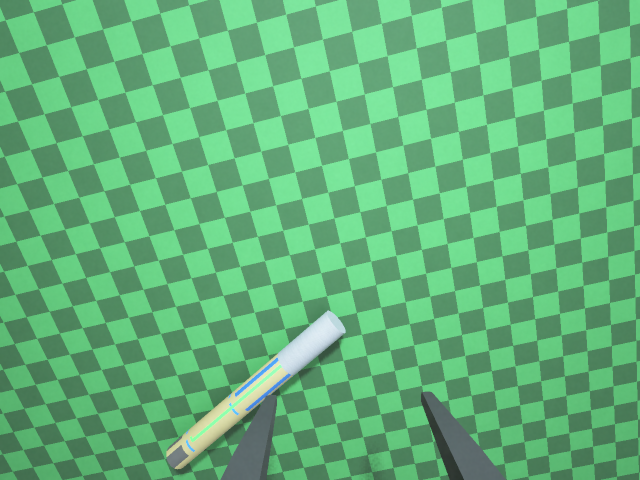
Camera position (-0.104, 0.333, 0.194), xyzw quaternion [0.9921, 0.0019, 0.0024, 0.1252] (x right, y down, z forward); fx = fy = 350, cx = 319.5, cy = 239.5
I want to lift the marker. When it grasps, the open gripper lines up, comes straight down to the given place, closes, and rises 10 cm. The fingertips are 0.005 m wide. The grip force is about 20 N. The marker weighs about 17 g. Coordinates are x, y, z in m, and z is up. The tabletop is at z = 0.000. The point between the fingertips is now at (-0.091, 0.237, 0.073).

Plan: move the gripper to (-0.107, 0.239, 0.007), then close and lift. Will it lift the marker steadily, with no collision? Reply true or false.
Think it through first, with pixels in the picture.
Open fingertips: (262, 319) and (361, 316)
Their height above the table: 0.007 m
Way in: clear.
The fingers overlap it by 0.009 m from their tips.
They only catch its edge, so the first finger pushes it aside.
Answer: false

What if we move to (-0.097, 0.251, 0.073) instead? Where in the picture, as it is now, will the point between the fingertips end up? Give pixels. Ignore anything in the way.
(335, 366)

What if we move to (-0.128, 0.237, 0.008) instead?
(276, 320)
